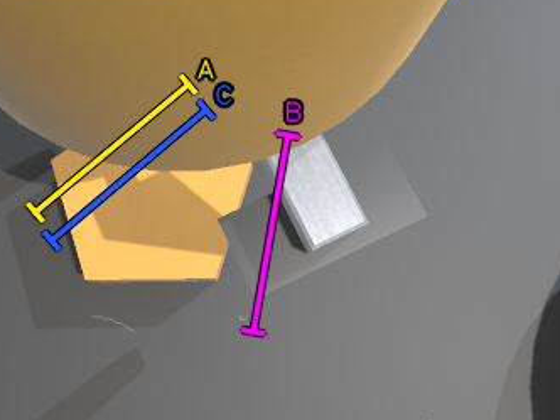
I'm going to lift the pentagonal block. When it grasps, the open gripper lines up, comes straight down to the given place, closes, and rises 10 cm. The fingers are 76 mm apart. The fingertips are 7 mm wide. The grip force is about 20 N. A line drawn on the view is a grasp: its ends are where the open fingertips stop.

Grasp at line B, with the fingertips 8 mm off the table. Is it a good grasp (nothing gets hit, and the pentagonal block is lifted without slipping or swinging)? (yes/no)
no
